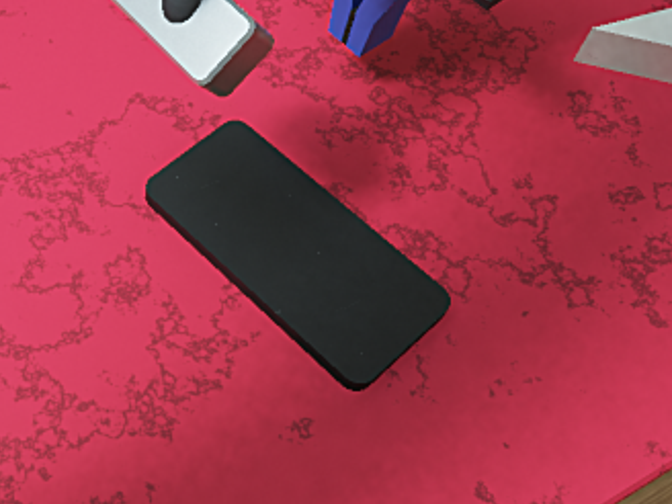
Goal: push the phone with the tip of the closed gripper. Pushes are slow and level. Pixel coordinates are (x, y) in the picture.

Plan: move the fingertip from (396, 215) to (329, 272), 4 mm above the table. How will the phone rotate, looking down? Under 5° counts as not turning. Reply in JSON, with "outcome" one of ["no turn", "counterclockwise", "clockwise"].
{"outcome": "clockwise"}
